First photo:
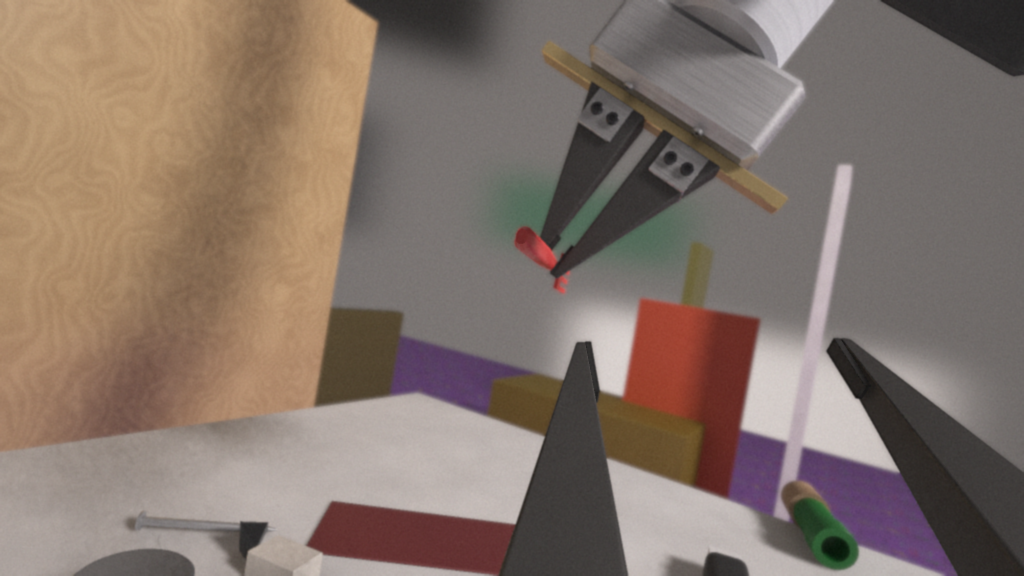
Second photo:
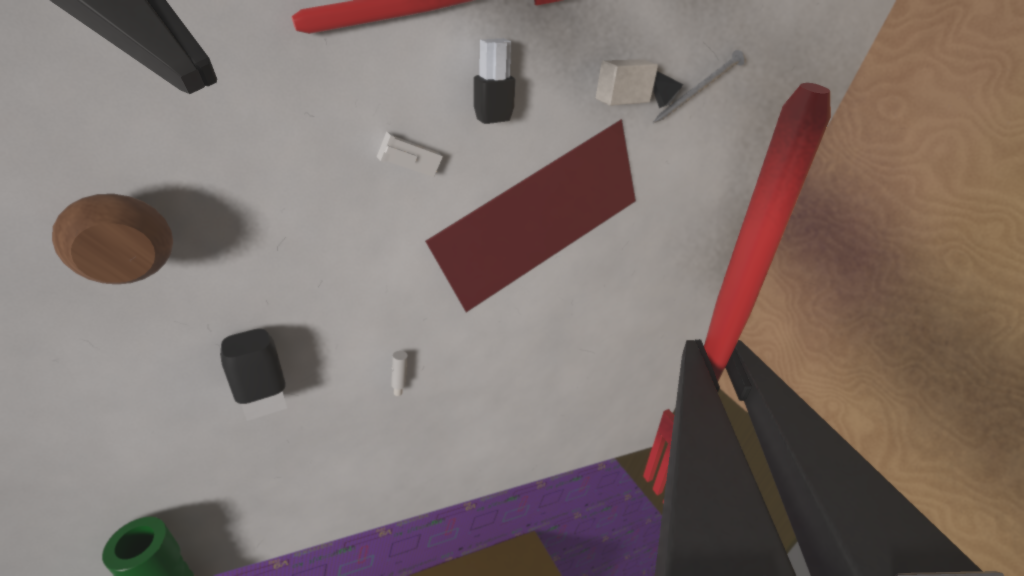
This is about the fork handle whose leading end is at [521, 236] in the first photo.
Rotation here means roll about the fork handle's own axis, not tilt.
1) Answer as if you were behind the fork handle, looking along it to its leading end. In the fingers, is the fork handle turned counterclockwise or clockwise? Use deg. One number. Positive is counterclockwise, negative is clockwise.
-25

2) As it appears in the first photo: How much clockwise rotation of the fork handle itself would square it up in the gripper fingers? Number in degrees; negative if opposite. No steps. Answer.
25
